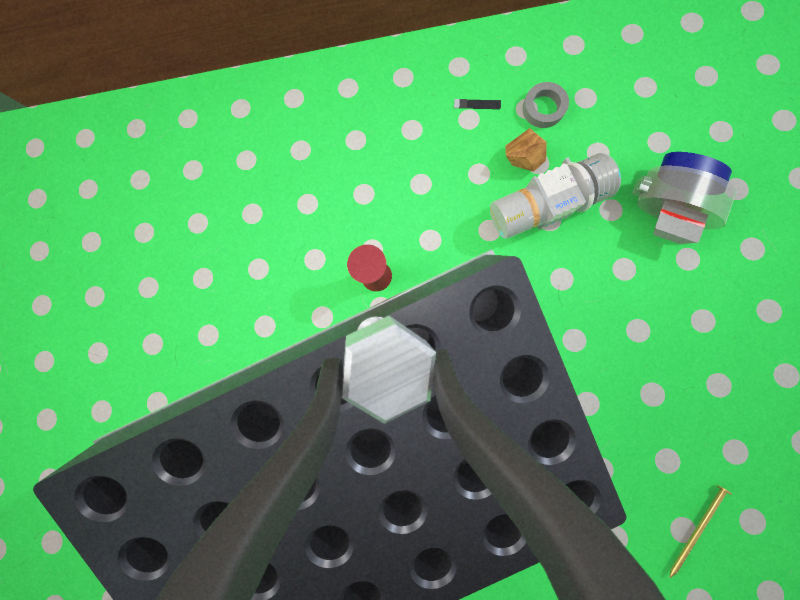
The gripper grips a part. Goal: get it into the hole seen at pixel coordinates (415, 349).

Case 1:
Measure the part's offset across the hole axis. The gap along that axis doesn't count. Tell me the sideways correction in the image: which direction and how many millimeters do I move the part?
Right, 15.1 mm
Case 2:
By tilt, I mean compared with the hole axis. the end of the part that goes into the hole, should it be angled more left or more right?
right
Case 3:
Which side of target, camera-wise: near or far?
Near.
